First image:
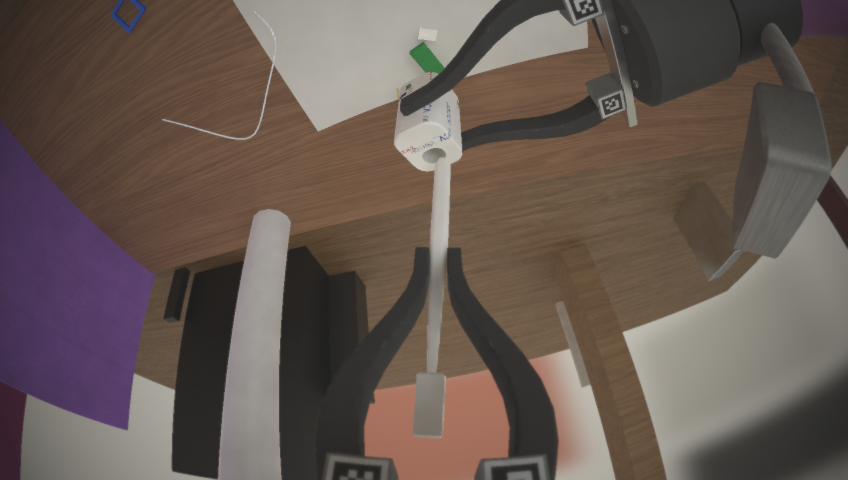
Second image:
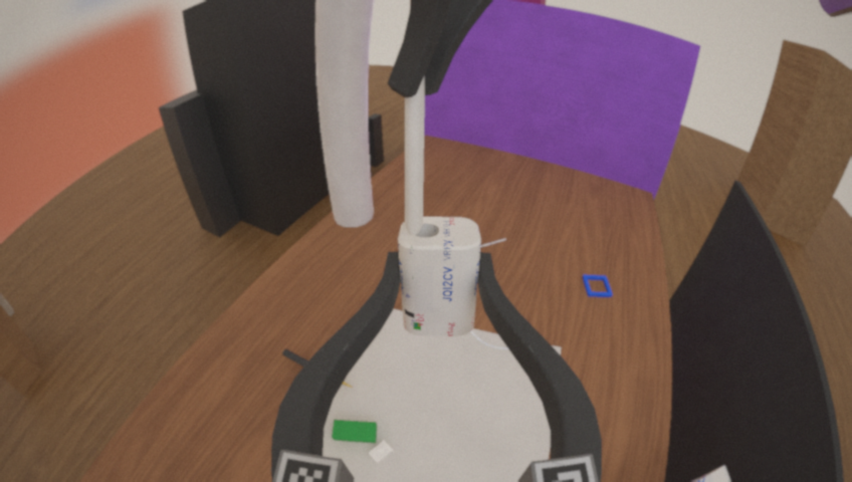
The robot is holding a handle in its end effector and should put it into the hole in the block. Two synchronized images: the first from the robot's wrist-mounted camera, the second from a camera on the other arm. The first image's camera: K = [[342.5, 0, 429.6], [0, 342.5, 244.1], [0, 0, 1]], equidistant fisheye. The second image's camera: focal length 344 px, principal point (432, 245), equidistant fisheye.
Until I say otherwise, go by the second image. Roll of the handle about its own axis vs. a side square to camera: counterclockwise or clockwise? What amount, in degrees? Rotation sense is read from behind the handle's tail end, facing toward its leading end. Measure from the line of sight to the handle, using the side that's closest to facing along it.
27° clockwise
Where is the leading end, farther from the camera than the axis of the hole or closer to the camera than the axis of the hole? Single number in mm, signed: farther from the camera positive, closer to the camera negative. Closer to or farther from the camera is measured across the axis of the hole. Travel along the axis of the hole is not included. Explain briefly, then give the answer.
The second image: leading end at (413, 232), hole at (426, 230)
The first image: leading end at (443, 159), hole at (434, 155)
Let g be the gap along the axis, d the offset away from the second image's camera, and s the offset to the right in the second image
s ≈ -5.0 mm
In the second image it looks -0.9 mm out along the axis: 0.9 g + 0.44 d + 0.01 s = -0.9
In the first image it looks 4.8 mm across the axis (right is positive): -0.81 d - 0.58 s = 4.8
Solving: g = 0.2 mm, d = -2.3 mm
Answer: -2.3
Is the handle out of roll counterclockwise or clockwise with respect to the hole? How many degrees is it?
23° clockwise
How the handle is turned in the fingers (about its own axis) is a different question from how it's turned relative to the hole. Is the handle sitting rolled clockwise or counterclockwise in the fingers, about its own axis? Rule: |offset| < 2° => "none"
counterclockwise
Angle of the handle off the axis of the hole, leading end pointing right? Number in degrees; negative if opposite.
-1
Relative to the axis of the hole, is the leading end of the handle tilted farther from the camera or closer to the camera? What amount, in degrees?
2° closer
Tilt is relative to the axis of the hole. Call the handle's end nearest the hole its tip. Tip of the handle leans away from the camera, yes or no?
No
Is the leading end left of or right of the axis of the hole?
left
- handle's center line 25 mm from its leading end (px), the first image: (441, 196)
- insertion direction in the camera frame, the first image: [0.01, -0.88, 0.48]
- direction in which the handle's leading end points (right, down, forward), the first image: [0.06, -0.88, 0.48]
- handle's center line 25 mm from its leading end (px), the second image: (414, 173)
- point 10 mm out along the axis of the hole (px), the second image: (425, 208)
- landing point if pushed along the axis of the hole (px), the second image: (414, 233)
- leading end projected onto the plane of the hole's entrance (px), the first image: (443, 159)
